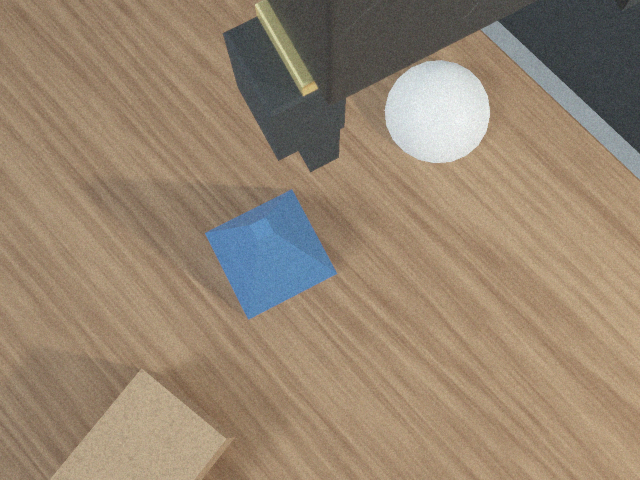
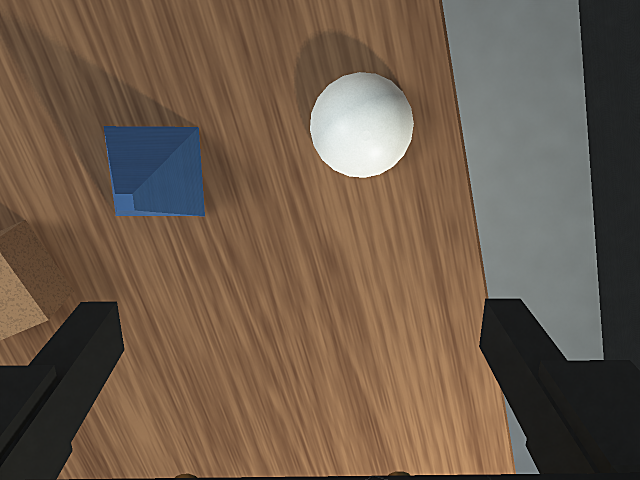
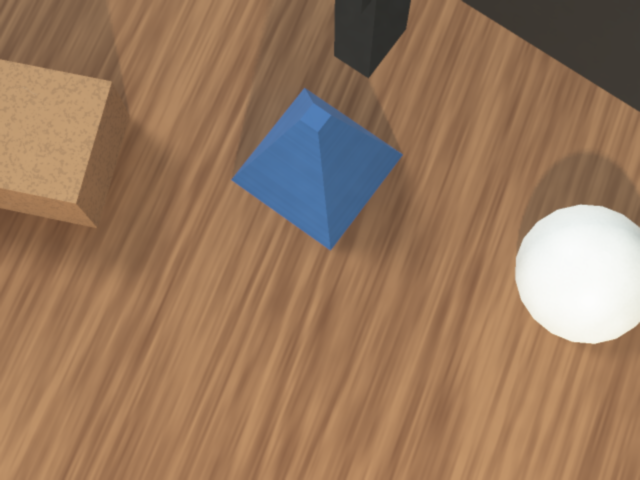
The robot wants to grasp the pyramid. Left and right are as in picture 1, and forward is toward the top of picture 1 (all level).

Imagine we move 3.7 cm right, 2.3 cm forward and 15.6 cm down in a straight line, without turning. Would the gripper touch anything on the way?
Yes
